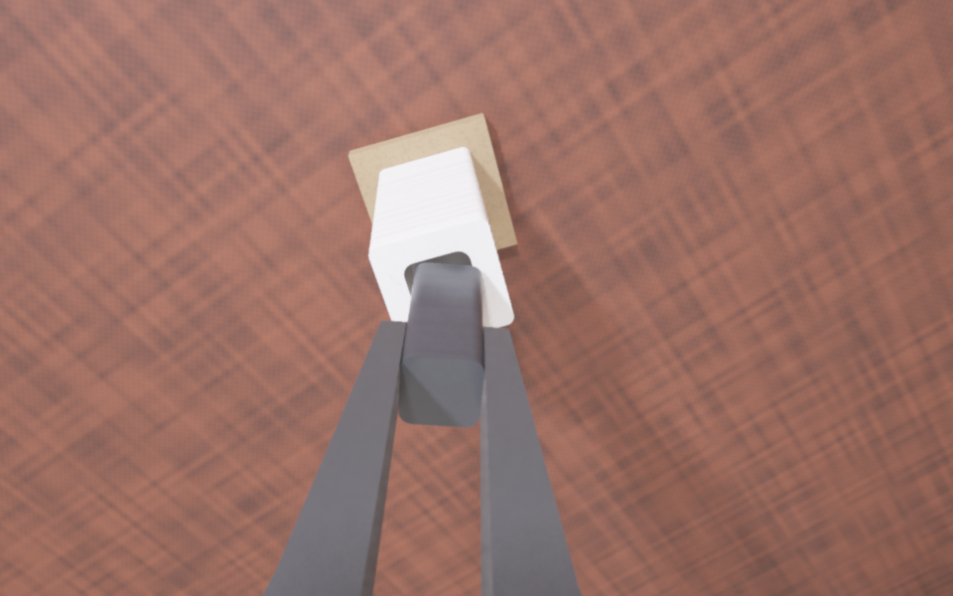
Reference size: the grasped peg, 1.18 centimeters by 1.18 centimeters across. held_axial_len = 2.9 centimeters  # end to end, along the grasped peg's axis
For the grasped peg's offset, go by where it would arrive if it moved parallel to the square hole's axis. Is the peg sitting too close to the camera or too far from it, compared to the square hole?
Too far
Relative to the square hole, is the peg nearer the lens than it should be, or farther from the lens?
Farther
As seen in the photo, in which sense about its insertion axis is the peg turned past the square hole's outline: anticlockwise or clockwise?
clockwise
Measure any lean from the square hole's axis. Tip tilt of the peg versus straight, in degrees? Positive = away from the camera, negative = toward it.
-2°
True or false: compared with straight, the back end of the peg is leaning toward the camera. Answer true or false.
false
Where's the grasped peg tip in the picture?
(447, 294)
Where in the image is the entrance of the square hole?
(443, 287)
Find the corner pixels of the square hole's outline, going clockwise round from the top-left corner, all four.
(400, 266), (467, 247), (485, 307), (420, 325)
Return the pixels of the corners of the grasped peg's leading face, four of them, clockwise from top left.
(415, 261), (483, 266), (478, 324), (412, 320)
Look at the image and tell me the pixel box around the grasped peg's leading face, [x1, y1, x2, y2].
[412, 261, 483, 324]
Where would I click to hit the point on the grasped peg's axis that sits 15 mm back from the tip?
(444, 339)
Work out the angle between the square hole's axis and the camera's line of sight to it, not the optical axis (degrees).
26
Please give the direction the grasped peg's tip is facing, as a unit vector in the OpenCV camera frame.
[0.00, -0.48, 0.87]
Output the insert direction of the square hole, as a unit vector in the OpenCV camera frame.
[-0.08, -0.44, 0.89]
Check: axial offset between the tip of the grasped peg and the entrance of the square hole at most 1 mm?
yes
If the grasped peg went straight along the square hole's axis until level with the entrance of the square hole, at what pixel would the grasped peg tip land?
(447, 292)
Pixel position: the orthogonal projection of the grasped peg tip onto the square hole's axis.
(443, 289)
